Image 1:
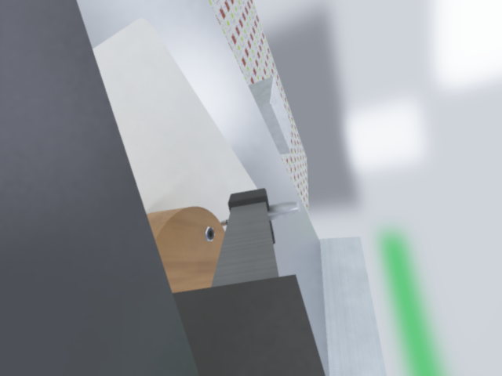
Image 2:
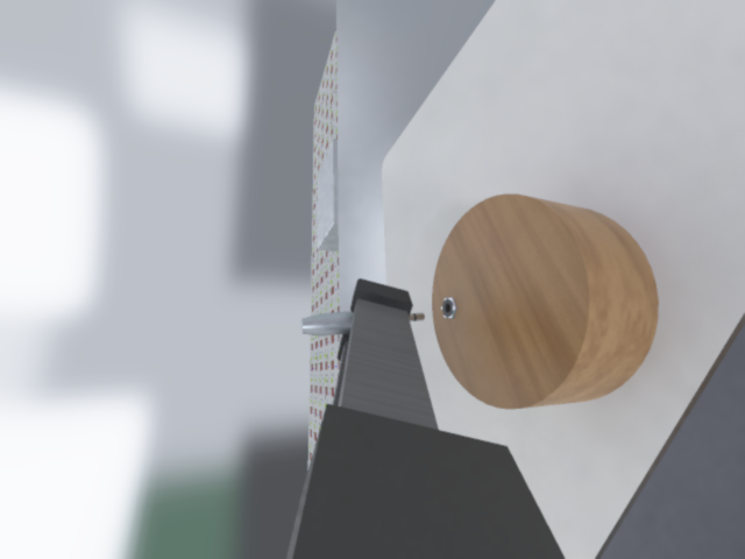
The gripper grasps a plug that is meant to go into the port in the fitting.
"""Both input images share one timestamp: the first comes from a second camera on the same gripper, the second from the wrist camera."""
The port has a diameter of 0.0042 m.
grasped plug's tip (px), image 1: (221, 223)
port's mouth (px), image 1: (210, 233)
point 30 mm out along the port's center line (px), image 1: (252, 230)
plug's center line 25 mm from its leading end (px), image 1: (256, 215)
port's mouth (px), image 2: (447, 307)
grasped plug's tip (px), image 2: (423, 316)
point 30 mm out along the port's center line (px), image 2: (382, 305)
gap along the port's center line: 9 mm
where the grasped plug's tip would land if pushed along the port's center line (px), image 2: (441, 316)
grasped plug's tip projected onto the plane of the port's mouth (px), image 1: (210, 224)
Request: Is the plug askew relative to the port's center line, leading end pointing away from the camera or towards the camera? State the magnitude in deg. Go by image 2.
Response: 3° towards
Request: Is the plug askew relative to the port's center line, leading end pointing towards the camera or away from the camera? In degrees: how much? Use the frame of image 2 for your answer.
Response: 3° towards
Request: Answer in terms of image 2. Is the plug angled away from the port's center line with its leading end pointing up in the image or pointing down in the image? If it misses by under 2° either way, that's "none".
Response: up
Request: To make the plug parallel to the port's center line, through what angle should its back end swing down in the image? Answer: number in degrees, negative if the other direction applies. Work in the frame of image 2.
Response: -5
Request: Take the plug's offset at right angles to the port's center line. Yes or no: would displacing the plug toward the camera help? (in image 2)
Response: Yes
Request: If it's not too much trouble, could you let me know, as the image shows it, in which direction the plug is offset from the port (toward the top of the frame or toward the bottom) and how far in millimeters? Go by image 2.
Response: Toward the bottom of the frame, 4 mm
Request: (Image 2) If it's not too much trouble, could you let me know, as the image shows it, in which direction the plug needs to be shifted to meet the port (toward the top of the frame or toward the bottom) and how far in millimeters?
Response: Toward the top of the frame, 4 mm
